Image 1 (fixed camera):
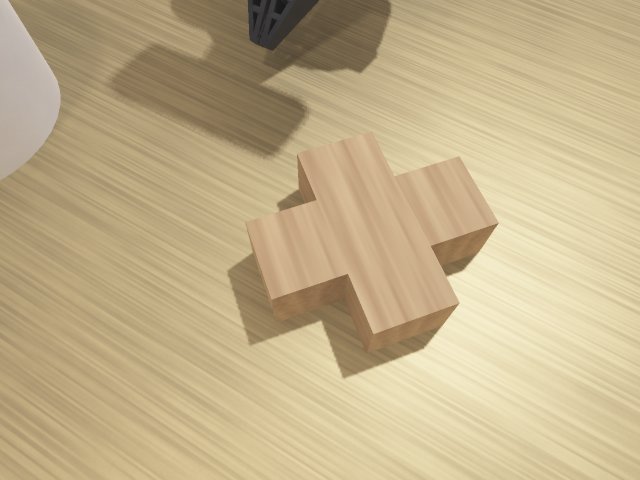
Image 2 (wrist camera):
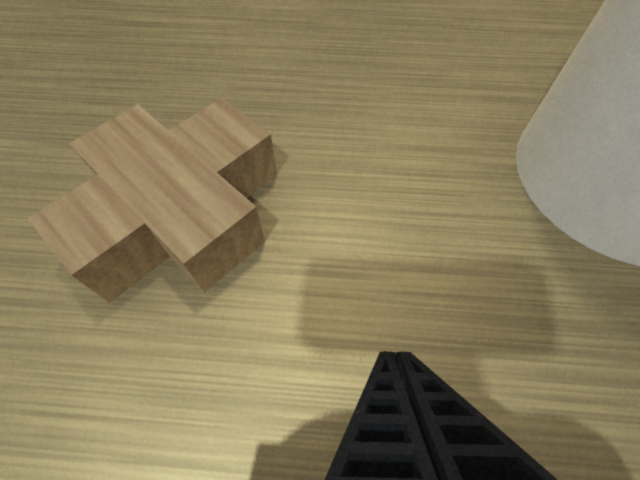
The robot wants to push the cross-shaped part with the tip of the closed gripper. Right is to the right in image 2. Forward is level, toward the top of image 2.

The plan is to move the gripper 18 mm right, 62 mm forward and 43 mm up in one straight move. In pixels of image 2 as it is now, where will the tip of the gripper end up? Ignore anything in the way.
(467, 83)

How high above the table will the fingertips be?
59 mm

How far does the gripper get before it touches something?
All the way

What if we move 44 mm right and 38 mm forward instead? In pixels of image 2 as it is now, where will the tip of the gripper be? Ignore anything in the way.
(515, 242)

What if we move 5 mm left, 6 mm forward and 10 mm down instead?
(372, 350)

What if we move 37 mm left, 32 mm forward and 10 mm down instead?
(272, 273)
